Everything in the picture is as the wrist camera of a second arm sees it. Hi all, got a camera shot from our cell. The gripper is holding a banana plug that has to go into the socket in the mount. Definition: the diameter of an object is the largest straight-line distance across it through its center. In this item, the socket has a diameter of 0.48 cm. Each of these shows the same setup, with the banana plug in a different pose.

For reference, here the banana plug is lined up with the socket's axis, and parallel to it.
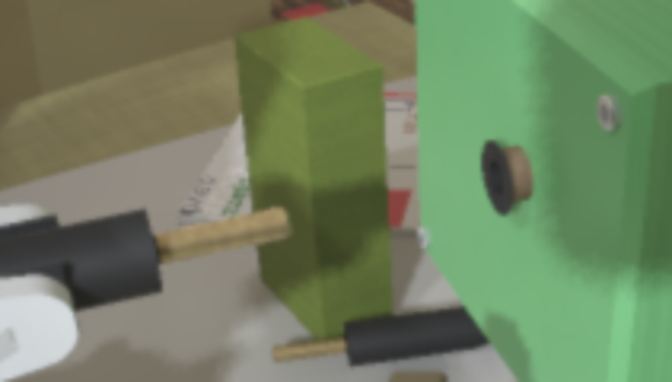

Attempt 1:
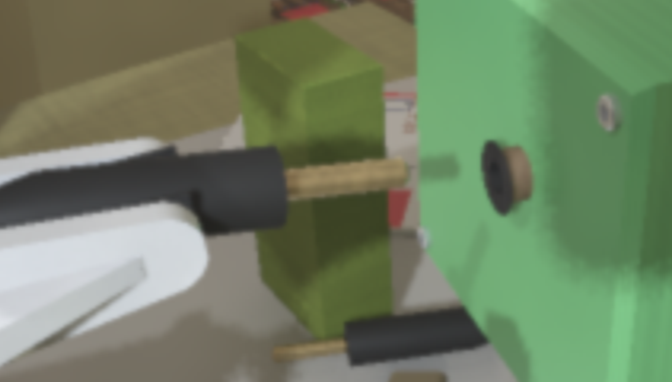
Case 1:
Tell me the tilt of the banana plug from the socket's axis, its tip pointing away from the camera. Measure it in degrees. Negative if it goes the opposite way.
+4

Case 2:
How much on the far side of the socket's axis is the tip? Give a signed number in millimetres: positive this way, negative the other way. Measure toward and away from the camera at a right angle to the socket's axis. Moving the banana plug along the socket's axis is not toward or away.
+1

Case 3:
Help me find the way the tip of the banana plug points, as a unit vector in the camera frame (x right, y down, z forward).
[0.87, -0.12, 0.49]

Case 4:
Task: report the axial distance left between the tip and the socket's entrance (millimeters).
12 mm

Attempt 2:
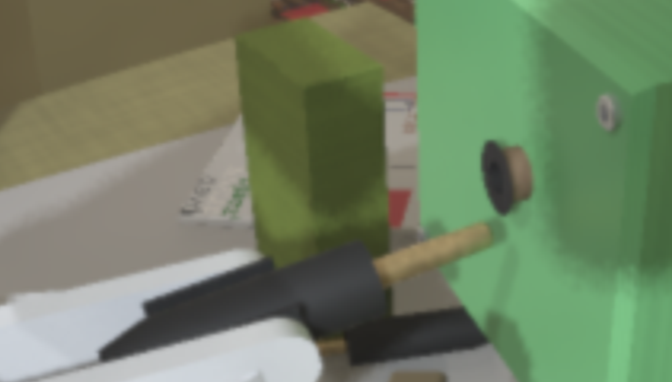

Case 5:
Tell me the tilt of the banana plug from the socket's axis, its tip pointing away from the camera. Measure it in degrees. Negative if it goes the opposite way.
-2

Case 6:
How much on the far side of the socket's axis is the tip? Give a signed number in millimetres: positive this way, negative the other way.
+3

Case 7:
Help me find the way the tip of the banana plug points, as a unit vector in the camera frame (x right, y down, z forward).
[0.87, -0.33, 0.38]

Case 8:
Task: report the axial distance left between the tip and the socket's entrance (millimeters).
2 mm

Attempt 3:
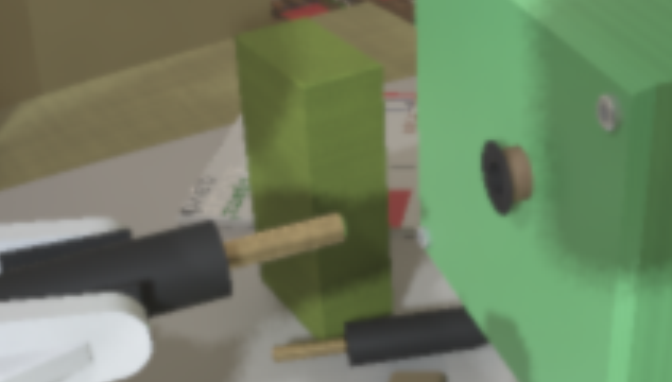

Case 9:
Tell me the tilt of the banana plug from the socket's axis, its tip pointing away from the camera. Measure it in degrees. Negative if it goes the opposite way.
+3

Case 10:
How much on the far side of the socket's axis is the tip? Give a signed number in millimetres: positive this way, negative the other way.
+9

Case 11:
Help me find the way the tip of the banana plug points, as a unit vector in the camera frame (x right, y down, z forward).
[0.86, -0.23, 0.46]

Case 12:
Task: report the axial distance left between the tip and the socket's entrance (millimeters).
20 mm

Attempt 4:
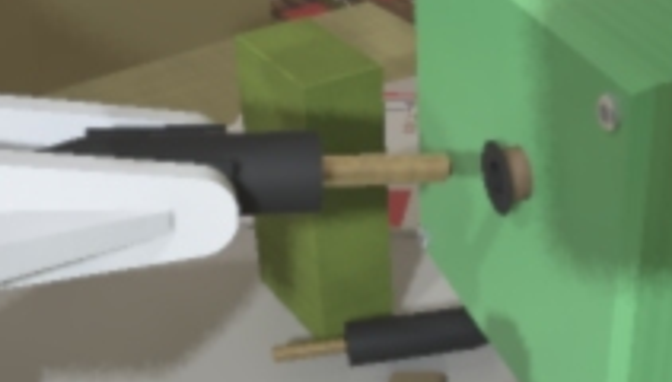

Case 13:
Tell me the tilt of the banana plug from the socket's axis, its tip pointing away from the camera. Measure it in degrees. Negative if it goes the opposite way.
-2

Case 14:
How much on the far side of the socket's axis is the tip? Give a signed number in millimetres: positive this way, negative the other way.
-1

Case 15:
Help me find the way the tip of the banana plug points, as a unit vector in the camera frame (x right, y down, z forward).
[0.92, -0.04, 0.38]

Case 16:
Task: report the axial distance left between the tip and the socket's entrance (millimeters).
7 mm

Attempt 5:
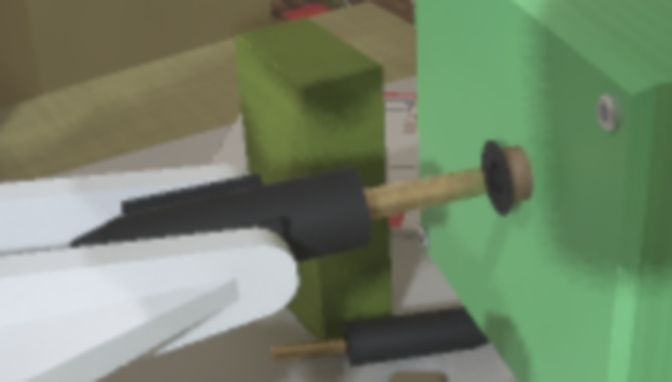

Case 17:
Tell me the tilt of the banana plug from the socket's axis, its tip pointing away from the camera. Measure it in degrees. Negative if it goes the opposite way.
0

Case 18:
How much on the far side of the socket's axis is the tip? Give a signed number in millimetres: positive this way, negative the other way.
0

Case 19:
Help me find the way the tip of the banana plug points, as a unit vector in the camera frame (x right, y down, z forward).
[0.88, -0.20, 0.42]

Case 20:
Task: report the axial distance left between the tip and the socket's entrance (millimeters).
2 mm

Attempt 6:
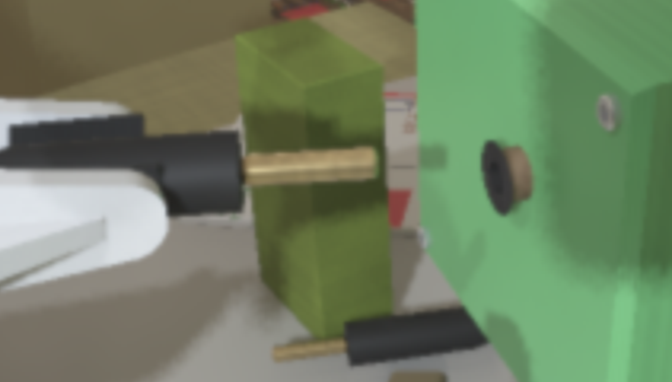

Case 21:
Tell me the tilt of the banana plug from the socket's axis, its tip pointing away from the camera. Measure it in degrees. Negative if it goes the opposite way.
-12

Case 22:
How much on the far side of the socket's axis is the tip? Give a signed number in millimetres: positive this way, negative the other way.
-3

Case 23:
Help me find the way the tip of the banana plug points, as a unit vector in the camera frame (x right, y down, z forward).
[0.97, -0.06, 0.22]

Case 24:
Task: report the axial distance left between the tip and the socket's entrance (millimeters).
17 mm

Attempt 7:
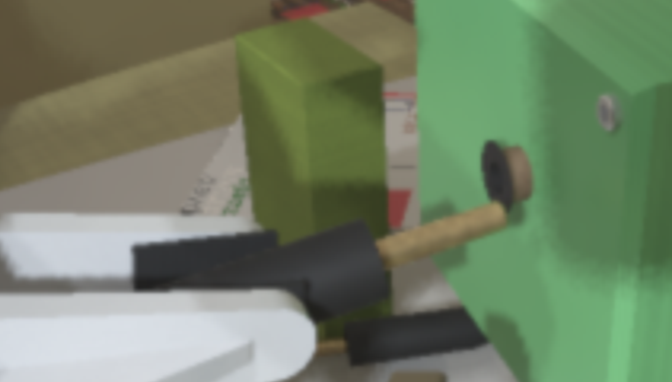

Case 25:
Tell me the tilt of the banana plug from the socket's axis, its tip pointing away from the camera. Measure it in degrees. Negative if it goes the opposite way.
-6

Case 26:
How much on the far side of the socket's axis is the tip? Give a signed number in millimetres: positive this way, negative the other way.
-8

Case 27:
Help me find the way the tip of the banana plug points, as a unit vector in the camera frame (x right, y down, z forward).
[0.90, -0.31, 0.32]

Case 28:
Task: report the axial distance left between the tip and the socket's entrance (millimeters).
3 mm
